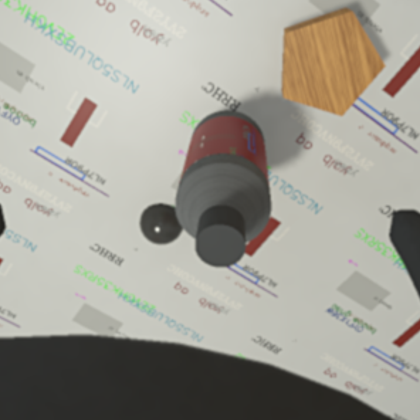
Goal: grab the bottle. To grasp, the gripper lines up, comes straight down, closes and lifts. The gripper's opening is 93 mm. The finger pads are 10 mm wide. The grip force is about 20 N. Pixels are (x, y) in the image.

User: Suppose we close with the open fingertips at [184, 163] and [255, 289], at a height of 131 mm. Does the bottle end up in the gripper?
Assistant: Yes.
